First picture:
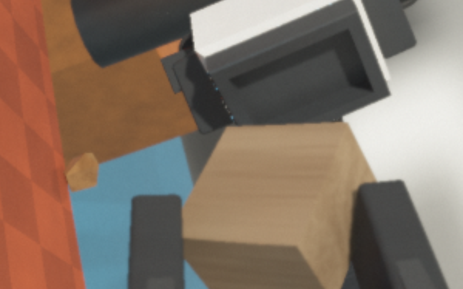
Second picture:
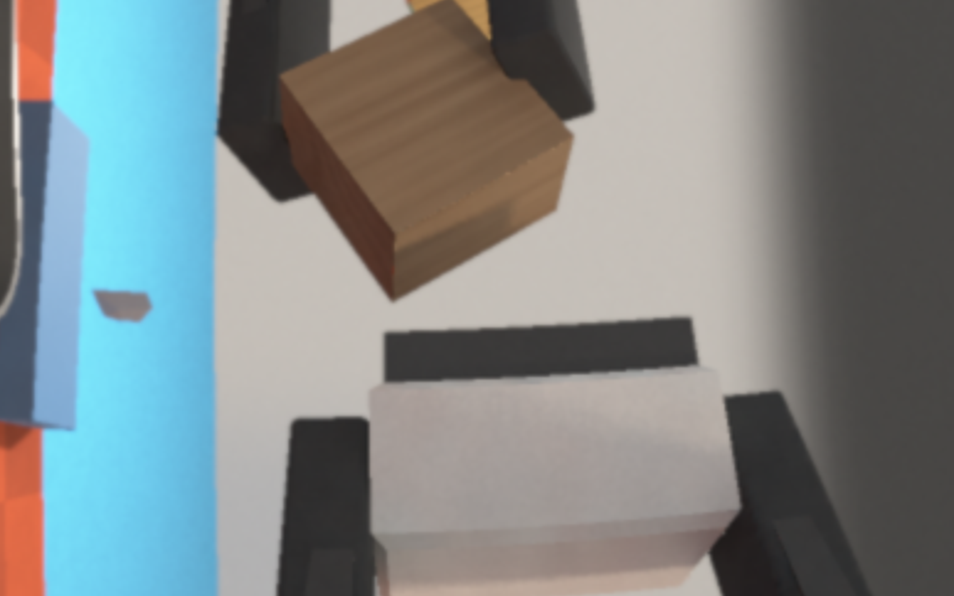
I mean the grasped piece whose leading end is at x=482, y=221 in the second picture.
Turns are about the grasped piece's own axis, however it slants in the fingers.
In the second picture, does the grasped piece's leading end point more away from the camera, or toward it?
toward
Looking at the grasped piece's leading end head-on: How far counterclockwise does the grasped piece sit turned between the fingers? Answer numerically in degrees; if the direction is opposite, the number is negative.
-29
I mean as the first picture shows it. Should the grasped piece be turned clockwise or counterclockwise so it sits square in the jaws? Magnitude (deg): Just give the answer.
29° clockwise
